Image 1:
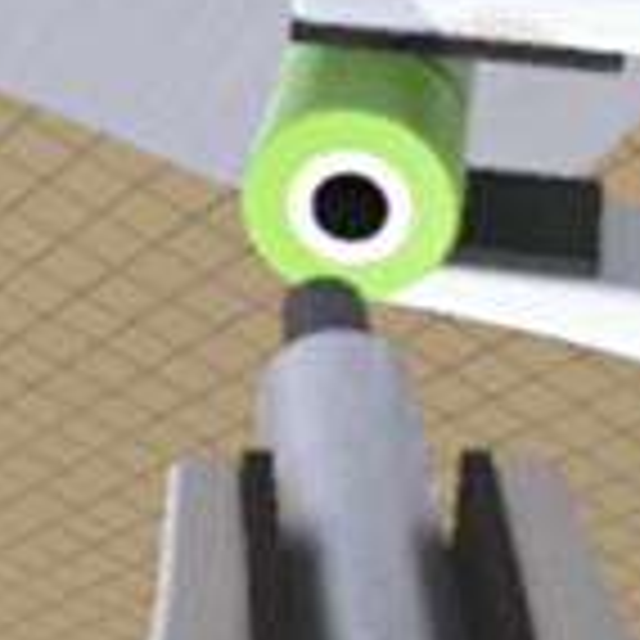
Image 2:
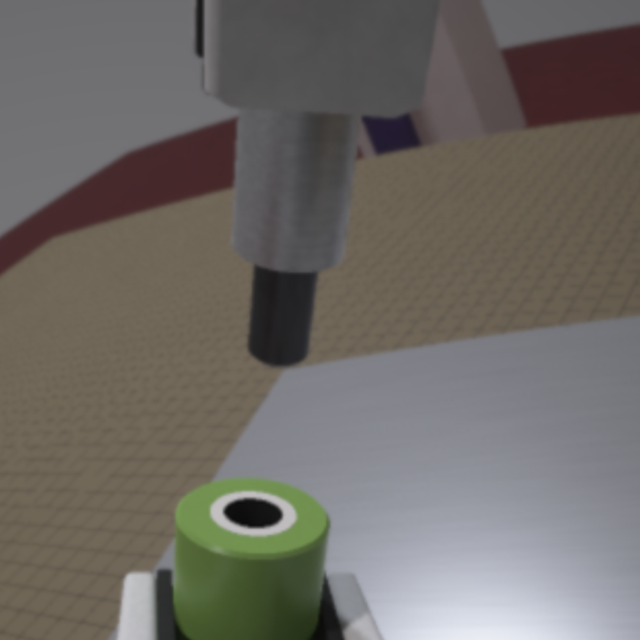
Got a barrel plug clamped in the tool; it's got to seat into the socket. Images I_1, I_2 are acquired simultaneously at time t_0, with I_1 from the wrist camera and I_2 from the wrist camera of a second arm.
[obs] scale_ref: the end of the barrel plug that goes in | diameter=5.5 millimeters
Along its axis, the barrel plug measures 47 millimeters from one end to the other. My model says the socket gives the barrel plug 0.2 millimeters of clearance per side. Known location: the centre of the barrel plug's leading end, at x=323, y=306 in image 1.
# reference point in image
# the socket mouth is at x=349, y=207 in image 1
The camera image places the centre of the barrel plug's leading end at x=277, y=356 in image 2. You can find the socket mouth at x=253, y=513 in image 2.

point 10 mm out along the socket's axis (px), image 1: x=333, y=275
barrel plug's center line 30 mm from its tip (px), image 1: x=365, y=603
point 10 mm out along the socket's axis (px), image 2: x=259, y=420
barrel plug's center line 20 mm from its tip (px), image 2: x=296, y=147
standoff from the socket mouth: 16.4 mm
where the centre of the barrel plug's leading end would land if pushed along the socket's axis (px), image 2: x=265, y=513
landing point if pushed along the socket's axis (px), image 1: x=351, y=192

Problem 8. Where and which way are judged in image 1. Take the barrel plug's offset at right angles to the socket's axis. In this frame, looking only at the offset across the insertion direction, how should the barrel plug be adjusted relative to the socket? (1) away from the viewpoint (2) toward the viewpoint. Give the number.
1

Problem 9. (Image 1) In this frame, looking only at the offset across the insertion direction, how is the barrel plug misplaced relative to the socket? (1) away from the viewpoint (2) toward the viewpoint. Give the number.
2

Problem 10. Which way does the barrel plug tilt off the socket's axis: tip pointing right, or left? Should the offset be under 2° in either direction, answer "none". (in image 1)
left

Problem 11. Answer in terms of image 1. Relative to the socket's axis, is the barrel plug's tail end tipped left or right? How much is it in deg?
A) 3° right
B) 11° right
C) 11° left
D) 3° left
B
